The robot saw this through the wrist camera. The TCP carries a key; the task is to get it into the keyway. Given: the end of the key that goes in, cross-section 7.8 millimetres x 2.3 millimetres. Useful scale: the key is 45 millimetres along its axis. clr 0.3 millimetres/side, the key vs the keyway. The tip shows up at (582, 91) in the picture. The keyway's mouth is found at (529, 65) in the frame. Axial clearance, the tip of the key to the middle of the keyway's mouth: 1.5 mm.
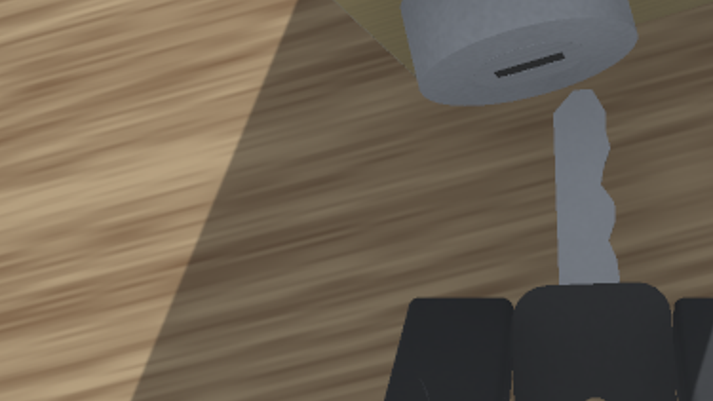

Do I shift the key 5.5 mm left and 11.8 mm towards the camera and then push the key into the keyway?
Not yet. Swing the key's back end 12.5° right, pivoting on its tip. Roll it 7.1° counterclockwise, as seen from its back end. Then make that move, and push it straight in.
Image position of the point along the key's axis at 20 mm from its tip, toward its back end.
(588, 245)
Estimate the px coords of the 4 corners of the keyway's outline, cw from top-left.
(493, 71), (562, 51), (565, 58), (498, 78)
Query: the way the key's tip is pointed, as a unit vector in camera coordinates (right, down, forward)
[-0.04, -0.98, 0.20]
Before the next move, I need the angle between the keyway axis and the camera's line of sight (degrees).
71.9
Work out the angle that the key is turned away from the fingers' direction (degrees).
52.0
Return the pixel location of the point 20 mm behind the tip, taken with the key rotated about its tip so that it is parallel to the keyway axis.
(623, 239)
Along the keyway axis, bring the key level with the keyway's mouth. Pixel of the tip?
(579, 80)
